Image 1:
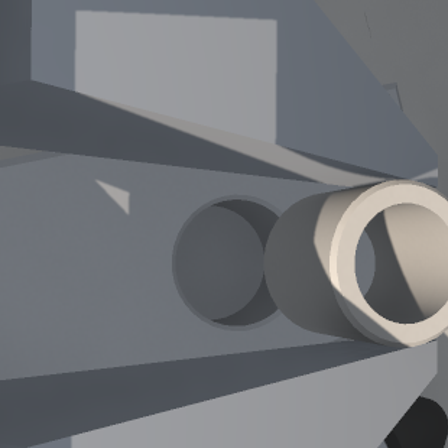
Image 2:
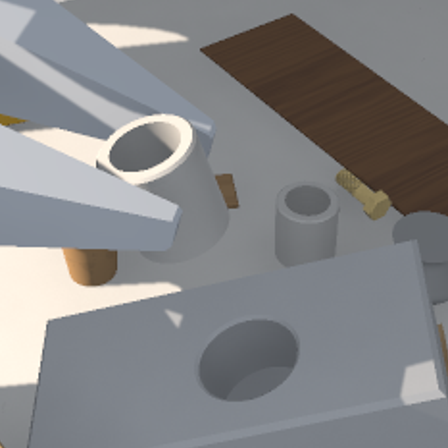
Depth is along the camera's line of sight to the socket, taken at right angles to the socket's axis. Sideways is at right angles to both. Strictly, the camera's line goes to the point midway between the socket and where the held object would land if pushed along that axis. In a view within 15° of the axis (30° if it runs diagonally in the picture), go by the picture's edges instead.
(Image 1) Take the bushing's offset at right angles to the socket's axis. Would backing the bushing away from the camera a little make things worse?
No
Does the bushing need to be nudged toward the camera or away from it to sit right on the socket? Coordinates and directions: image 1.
Away from it
